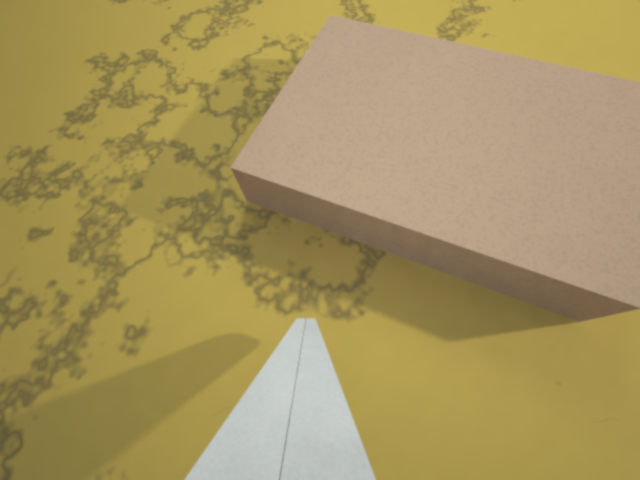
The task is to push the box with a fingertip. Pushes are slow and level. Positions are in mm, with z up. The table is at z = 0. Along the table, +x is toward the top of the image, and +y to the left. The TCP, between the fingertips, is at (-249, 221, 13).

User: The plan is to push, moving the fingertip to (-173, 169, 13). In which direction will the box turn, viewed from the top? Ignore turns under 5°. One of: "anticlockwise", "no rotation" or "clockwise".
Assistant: no rotation

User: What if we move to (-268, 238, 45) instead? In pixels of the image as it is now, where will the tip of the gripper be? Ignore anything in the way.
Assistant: (241, 374)

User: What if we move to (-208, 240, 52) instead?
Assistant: (248, 189)

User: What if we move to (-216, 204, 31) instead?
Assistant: (347, 233)

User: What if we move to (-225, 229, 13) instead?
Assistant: (290, 269)
